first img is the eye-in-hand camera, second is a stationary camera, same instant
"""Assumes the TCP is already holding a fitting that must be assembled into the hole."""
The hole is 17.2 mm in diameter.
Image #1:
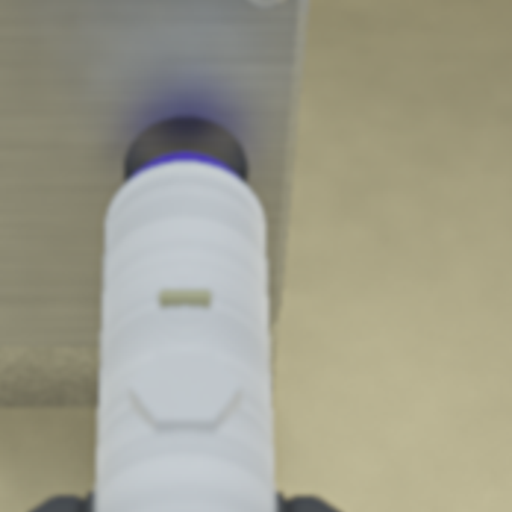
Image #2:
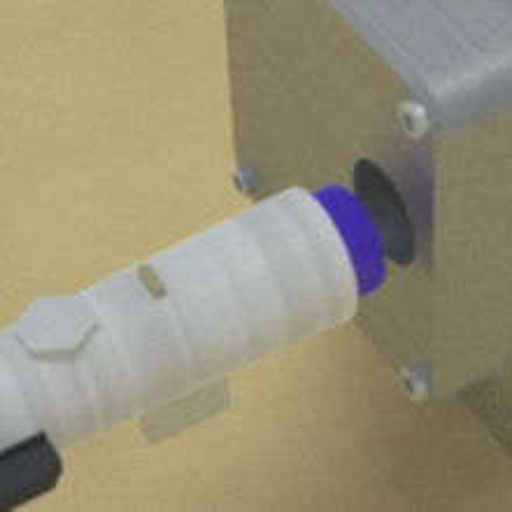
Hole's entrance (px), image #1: (185, 172)
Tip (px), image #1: (185, 205)
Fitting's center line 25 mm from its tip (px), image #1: (185, 327)
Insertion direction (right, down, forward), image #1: [0.00, -0.72, 0.69]
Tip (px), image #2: (356, 236)
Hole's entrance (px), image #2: (383, 212)
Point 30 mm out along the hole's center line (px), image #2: (197, 300)
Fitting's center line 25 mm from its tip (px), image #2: (201, 309)
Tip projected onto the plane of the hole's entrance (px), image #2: (383, 223)
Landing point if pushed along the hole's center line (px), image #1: (185, 186)
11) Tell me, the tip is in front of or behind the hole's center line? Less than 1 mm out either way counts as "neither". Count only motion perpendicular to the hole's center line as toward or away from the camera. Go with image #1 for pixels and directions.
Behind
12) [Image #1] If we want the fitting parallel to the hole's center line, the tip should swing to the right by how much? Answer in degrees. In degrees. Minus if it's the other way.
0.0
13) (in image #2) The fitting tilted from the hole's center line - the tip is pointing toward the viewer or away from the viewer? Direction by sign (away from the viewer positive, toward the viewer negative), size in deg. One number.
-0.1
